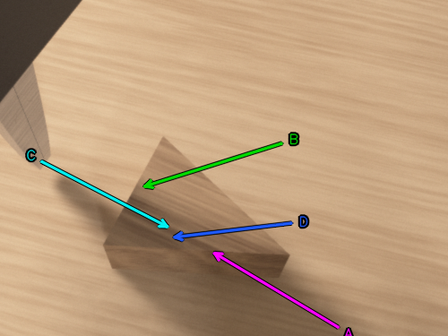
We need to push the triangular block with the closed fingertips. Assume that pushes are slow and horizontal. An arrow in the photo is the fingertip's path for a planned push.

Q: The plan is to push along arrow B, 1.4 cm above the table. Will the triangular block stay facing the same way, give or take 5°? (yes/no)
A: no

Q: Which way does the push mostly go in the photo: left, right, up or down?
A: left

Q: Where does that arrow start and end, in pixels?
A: From [281, 143] to [145, 186]
